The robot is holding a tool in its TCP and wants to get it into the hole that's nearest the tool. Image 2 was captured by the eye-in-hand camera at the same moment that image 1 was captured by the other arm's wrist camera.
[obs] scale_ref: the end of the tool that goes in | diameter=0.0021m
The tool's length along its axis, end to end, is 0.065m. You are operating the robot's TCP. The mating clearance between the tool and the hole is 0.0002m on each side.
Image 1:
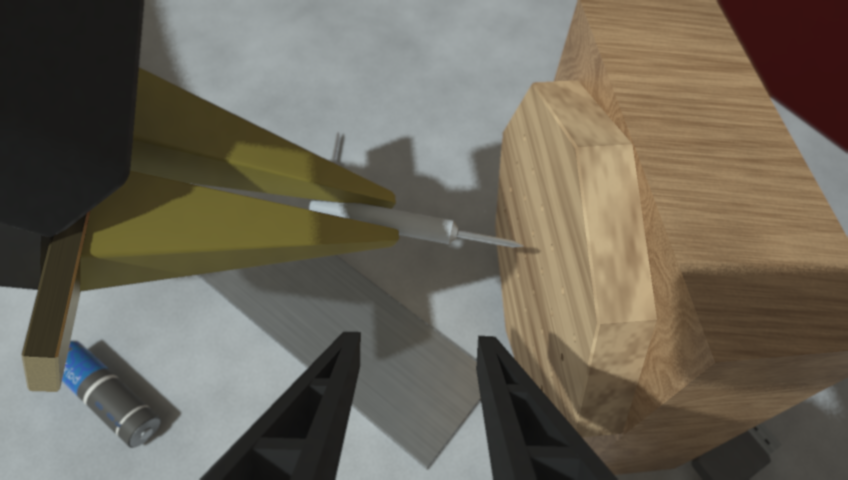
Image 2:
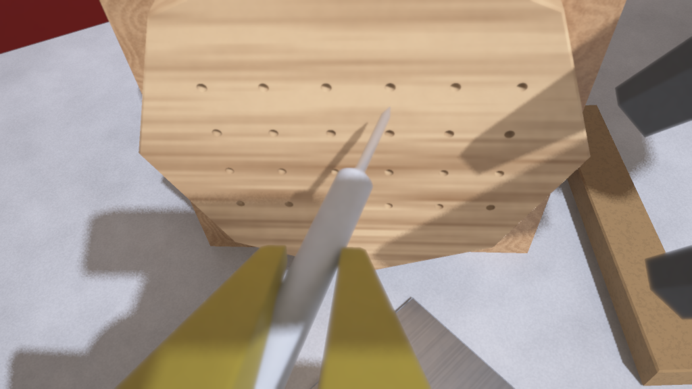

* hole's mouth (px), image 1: [552, 247]
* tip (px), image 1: [523, 245]
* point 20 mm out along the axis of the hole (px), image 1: [486, 252]
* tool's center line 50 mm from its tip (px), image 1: [358, 215]
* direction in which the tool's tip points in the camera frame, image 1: [0.98, 0.19, -0.07]
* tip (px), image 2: [389, 107]
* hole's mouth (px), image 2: [390, 87]
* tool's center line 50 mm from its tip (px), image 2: [292, 311]
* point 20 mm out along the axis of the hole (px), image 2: [389, 151]
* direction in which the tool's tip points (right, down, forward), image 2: [0.35, -0.74, 0.58]
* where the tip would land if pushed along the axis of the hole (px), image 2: [390, 79]
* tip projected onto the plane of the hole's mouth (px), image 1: [553, 243]
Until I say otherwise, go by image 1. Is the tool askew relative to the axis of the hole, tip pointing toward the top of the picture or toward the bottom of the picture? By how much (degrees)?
down, 15°
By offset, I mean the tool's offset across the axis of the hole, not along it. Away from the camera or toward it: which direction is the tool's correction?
Away from the camera.
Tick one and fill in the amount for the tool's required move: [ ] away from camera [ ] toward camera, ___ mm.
Away from camera, 2.0 mm
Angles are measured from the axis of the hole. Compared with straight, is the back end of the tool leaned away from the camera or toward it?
Away from the camera
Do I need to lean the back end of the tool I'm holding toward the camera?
Yes.
